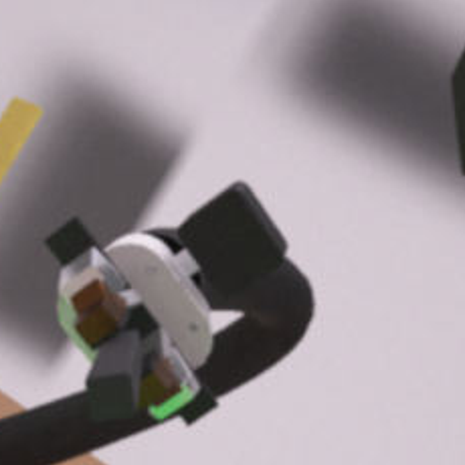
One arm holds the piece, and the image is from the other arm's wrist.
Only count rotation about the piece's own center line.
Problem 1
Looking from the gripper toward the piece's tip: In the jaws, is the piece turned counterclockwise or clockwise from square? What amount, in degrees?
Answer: counterclockwise, 28°
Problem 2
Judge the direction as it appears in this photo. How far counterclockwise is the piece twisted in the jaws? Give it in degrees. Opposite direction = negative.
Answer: -28
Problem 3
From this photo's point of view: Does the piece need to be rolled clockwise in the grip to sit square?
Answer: no
